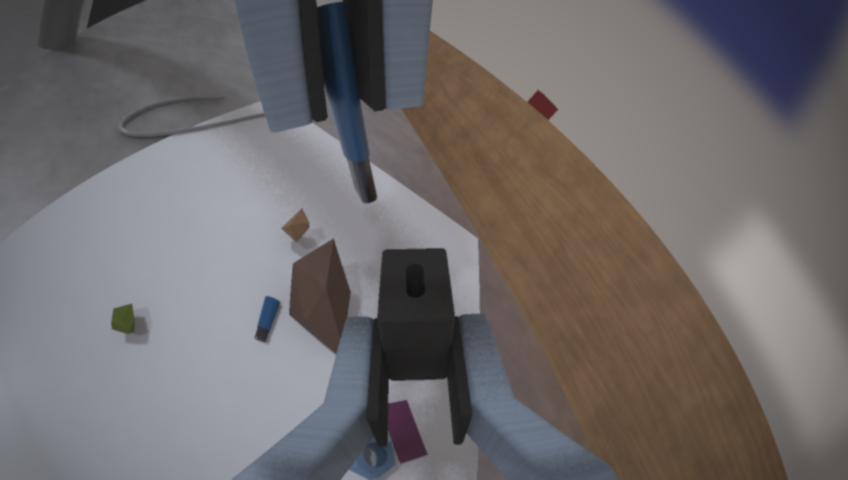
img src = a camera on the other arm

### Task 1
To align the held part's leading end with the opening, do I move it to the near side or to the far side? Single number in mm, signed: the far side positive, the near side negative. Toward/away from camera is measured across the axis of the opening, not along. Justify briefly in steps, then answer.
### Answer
Tip at [365, 193], opening at [415, 279]
Gap along the axis ≈ 12.6 mm
Pushed straight in, it lands at [372, 244]
Its miss has a component of 39.0 px to the far side
Scale that way ≈ 3.47 px/mm
Offset = 39.0 / 3.47 = 11.2 mm
=> -11.2
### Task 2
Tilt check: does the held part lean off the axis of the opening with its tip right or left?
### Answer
Right
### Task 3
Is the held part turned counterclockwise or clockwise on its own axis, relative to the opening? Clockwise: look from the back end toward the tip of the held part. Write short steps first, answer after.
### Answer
Across its tip, its midline runs from [358, 195] to [373, 190]
Matched to the opening, that would run from [358, 194] to [373, 192]
So it's rolled about 22° counterclockwise
=> Counterclockwise
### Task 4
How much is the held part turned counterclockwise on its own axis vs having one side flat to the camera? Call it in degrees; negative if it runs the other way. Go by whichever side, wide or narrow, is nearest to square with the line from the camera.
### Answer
9
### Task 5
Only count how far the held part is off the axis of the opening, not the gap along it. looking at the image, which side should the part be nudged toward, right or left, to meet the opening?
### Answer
right
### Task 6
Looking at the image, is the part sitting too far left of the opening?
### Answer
Yes
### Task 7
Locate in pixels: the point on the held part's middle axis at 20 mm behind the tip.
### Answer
[341, 89]
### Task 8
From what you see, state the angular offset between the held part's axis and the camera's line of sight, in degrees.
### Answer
60
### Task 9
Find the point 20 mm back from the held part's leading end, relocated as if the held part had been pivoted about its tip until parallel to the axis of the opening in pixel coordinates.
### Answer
[355, 87]
